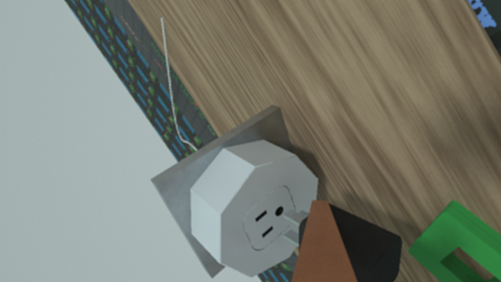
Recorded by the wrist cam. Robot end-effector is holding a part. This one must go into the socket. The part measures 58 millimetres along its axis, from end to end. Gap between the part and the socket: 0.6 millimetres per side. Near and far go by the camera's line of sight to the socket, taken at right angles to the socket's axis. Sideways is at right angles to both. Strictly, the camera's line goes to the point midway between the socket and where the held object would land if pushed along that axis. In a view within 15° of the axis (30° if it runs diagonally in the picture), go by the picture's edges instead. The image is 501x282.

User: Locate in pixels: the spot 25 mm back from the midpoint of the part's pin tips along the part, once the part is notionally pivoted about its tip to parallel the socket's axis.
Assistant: [326, 241]
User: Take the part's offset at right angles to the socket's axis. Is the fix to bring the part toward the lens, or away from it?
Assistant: Toward the lens, 2.5 mm.
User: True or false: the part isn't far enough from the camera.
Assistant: False
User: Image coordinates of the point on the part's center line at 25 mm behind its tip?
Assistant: [329, 238]
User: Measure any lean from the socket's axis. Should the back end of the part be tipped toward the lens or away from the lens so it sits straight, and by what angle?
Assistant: Toward the lens, 3°
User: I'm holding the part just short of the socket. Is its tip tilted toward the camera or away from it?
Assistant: Toward the camera.
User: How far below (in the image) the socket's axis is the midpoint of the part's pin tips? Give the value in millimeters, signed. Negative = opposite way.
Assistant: -6.3
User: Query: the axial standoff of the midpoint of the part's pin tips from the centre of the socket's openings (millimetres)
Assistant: 11.2
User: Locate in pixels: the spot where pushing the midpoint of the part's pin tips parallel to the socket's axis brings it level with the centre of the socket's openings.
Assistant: [280, 209]
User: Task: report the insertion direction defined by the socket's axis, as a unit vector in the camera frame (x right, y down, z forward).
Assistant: [-0.69, -0.24, 0.68]
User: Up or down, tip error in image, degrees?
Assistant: Down 4°
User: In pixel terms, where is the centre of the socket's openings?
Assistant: [271, 218]
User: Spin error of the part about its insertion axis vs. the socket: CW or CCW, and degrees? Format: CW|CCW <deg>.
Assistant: CW 18
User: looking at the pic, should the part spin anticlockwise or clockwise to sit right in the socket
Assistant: anticlockwise
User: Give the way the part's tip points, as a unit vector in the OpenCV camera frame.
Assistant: [-0.75, -0.21, 0.62]
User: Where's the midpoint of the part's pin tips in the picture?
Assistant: [293, 218]
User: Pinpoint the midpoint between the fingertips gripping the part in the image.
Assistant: [319, 226]
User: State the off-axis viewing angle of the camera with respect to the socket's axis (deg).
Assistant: 49
